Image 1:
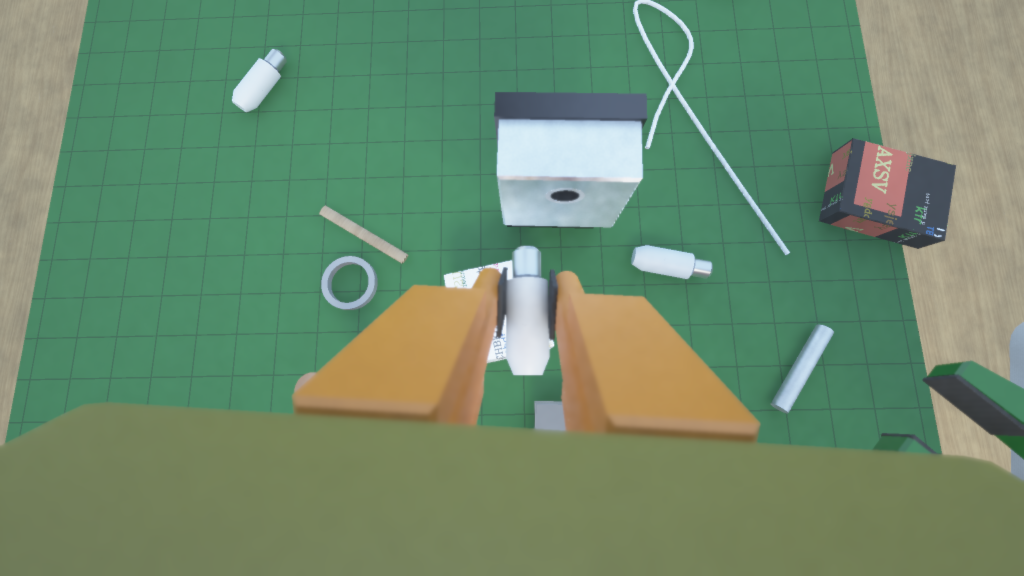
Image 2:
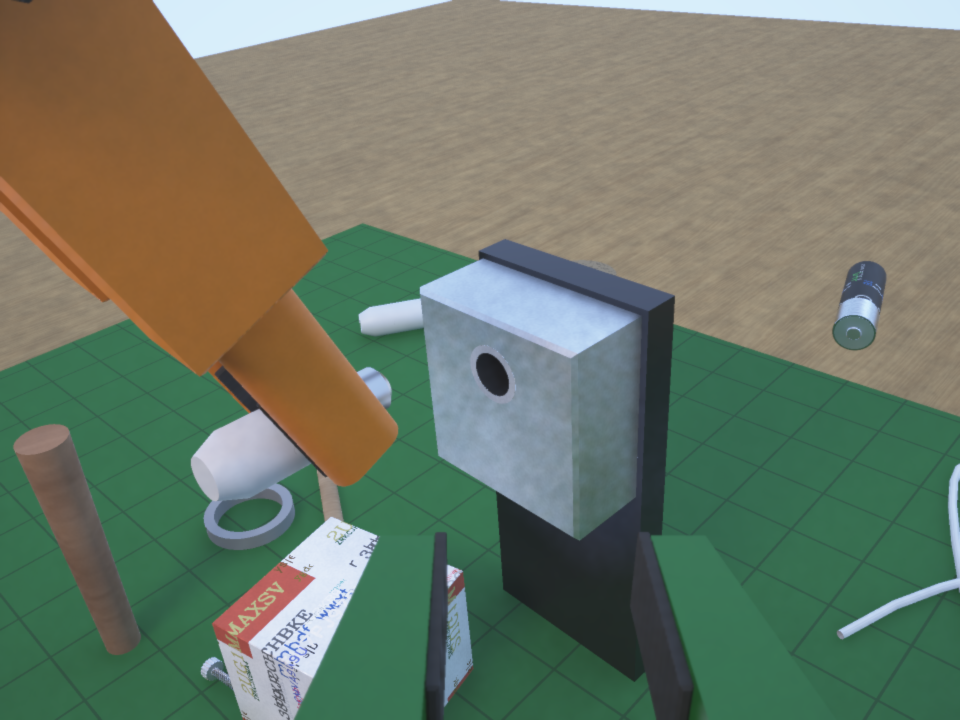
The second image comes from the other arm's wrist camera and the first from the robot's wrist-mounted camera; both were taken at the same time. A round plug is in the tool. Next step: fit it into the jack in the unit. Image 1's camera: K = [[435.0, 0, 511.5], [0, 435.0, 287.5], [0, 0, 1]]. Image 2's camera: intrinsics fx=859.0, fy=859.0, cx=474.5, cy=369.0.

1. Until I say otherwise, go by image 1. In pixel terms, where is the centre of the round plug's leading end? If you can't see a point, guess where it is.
(526, 249)
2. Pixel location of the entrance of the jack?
(564, 195)
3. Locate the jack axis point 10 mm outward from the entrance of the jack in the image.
(564, 218)
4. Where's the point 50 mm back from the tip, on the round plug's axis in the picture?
(527, 371)
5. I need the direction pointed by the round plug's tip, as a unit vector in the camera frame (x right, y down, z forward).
[0.00, -0.98, 0.21]
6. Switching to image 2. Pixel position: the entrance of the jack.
(492, 374)
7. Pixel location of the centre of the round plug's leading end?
(381, 386)
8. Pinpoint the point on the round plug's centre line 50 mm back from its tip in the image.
(209, 476)
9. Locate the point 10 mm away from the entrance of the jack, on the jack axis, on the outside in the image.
(464, 390)
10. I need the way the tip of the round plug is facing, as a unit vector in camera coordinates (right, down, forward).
[0.70, -0.39, 0.60]
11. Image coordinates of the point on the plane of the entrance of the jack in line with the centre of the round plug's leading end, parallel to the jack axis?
(451, 349)
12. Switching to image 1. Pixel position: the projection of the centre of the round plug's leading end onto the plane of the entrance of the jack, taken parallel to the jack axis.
(527, 193)
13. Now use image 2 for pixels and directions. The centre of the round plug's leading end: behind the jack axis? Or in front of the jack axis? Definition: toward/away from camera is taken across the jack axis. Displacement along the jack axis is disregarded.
Behind
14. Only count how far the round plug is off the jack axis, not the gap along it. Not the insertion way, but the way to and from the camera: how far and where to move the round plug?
11.5 mm closer to the camera
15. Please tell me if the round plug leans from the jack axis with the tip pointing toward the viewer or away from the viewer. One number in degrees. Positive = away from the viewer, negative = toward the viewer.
2
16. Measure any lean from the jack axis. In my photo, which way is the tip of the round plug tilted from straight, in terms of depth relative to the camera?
Away from the camera
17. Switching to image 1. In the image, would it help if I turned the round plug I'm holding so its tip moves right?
Yes
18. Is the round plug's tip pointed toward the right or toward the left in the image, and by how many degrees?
Toward the left, 2°
